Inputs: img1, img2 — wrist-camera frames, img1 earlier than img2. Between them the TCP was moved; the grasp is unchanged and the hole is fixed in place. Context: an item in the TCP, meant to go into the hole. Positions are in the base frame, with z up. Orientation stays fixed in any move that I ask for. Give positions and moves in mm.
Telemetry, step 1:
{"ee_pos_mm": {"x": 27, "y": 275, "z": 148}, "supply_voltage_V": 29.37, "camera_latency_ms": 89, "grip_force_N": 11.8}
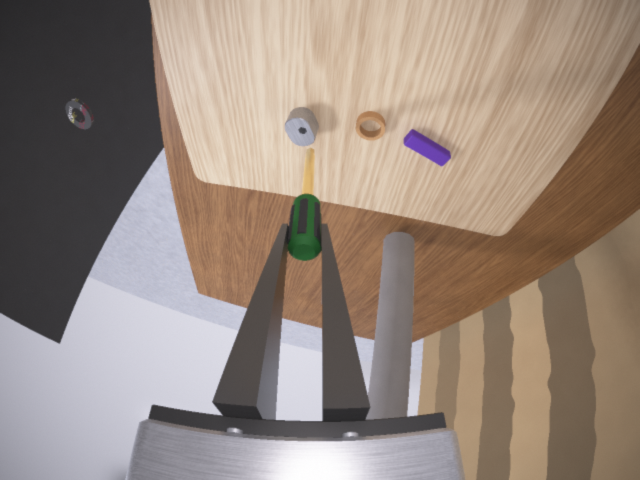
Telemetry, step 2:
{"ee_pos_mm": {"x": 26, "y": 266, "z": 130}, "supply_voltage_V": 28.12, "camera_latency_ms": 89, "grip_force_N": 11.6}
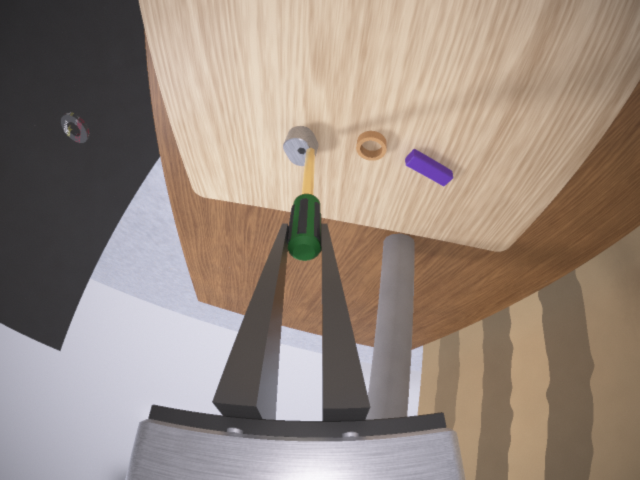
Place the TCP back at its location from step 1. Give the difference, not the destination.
{"x": 1, "y": 9, "z": 18}
